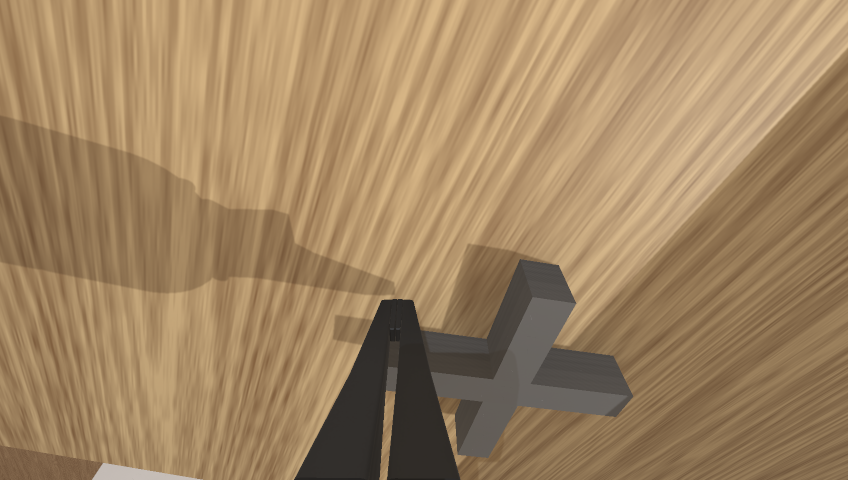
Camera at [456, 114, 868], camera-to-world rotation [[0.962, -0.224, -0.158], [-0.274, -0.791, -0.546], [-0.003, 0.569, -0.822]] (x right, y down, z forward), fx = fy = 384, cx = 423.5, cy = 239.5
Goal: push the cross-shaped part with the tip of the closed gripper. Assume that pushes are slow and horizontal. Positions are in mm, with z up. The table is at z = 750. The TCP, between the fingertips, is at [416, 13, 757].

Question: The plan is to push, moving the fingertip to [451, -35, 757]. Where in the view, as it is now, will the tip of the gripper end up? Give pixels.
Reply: [503, 363]

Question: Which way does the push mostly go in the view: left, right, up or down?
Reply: right

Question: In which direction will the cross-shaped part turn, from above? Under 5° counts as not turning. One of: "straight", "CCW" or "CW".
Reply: straight

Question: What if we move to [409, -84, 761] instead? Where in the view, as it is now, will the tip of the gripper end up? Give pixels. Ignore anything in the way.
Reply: [440, 439]
